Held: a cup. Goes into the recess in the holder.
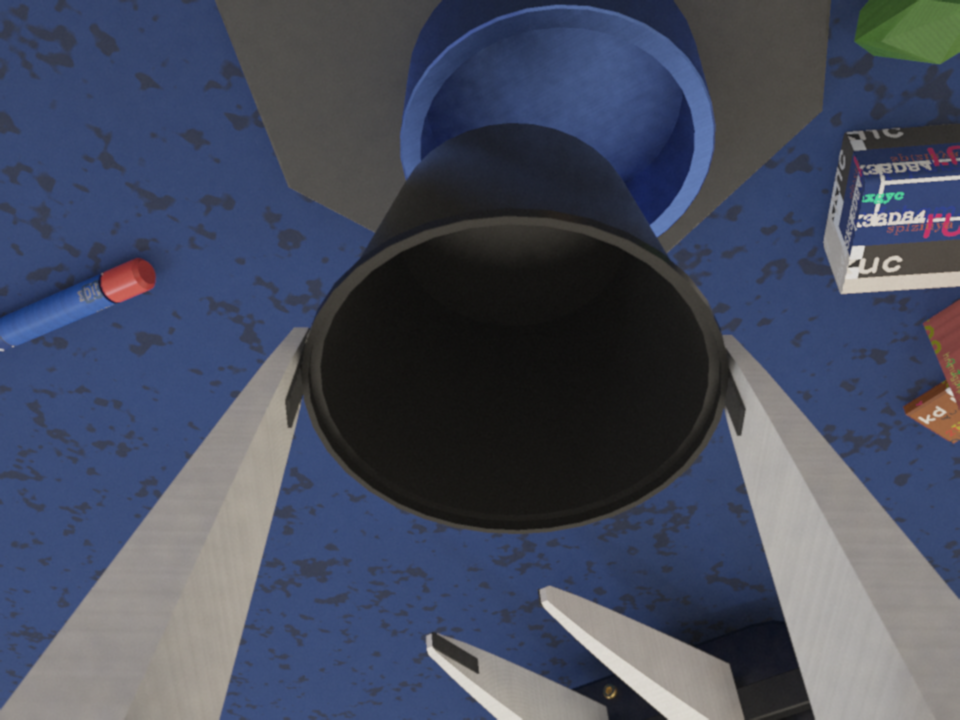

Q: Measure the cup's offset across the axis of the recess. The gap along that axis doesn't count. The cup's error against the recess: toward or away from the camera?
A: Away
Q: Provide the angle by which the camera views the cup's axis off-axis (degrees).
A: 33
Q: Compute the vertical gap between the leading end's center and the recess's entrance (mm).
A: 13
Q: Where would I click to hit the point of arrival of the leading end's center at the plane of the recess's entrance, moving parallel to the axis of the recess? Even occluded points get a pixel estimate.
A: (513, 189)
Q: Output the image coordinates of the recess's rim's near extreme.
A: (554, 27)
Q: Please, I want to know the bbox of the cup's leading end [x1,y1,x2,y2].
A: [394, 123, 633, 325]
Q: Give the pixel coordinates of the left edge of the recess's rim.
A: (421, 161)
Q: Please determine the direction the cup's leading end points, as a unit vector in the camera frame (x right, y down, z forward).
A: [0.03, -0.65, 0.76]
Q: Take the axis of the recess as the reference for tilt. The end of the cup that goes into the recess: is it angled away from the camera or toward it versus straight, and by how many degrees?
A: Away from the camera, 6°
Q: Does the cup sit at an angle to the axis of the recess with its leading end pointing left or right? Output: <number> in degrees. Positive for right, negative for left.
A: 0
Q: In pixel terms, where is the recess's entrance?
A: (556, 154)
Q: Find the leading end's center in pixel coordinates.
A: (513, 232)
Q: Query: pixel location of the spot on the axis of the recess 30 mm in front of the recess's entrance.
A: (563, 260)
